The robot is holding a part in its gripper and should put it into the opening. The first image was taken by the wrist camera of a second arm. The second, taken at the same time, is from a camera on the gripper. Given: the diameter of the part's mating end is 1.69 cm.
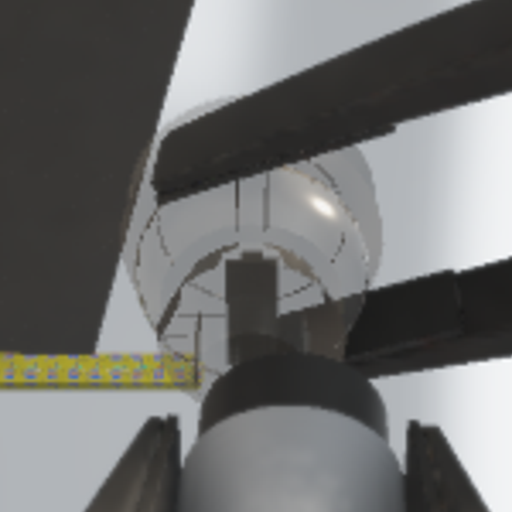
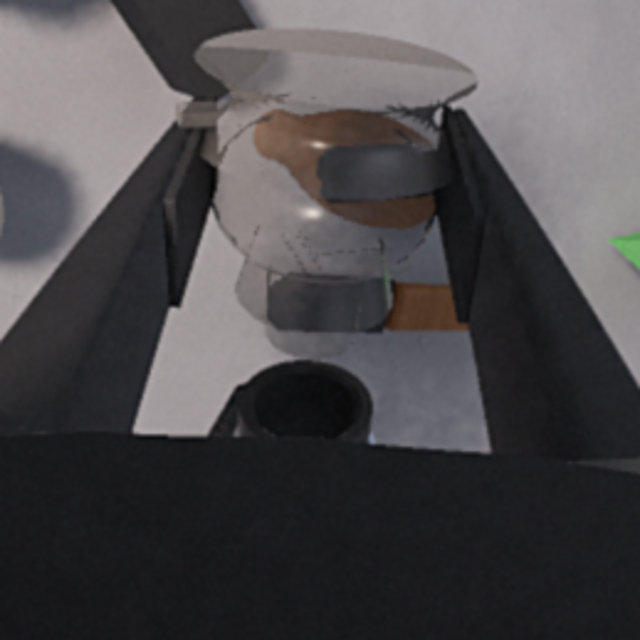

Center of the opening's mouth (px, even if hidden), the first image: (293, 424)
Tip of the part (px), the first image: (251, 379)
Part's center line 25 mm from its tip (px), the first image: (251, 285)
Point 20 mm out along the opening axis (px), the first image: (296, 330)
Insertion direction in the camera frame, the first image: [-0.03, 0.70, -0.71]
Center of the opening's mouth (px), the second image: (305, 403)
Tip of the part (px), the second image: (309, 333)
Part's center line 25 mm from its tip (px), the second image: (322, 211)
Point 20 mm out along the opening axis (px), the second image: (310, 318)
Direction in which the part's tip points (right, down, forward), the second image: [-0.08, 0.93, 0.36]
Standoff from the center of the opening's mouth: 12 mm
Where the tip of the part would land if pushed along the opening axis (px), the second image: (307, 379)
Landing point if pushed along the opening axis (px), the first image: (247, 436)
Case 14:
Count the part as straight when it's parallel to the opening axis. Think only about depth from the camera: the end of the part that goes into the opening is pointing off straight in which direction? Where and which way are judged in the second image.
Toward the camera
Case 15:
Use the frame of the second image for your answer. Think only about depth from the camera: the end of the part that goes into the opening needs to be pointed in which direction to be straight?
Away from the camera
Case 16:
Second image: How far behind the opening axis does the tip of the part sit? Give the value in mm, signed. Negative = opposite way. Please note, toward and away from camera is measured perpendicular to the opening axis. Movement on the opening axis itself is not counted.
7
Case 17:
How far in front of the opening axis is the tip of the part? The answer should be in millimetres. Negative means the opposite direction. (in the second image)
-7
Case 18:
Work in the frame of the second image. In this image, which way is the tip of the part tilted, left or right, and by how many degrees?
Left, 3 degrees
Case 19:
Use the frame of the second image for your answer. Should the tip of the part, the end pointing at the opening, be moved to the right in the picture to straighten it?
Yes
